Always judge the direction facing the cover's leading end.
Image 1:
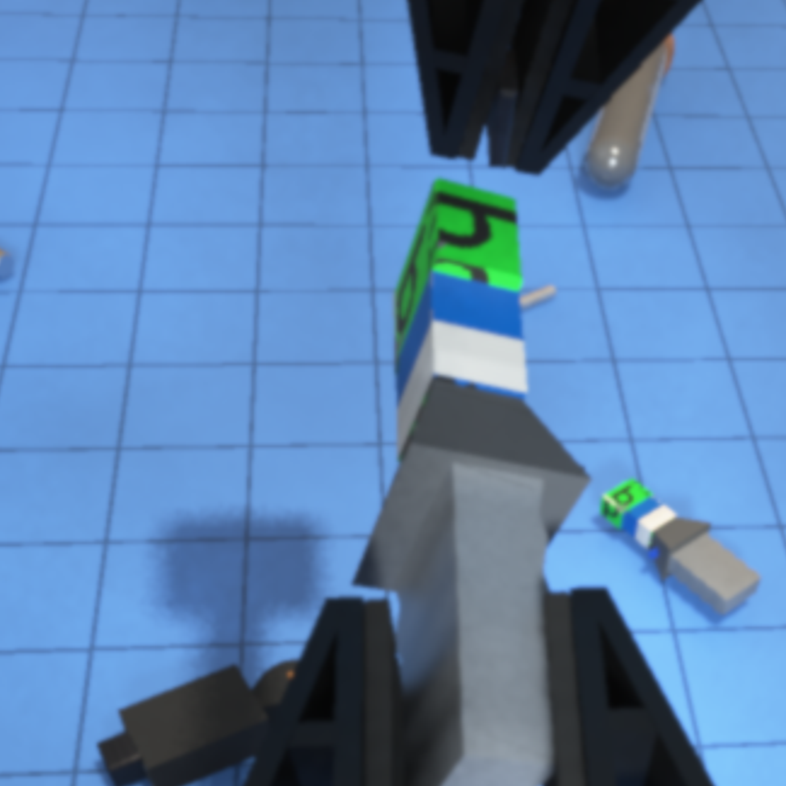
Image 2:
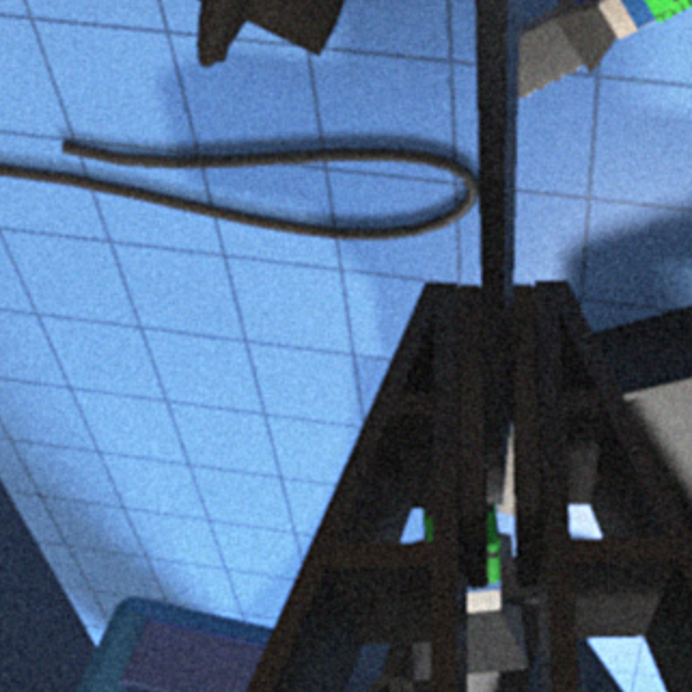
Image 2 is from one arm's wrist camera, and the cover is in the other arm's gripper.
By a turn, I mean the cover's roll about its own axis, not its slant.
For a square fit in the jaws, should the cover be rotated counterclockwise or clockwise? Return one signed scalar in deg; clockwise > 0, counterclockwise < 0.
+20
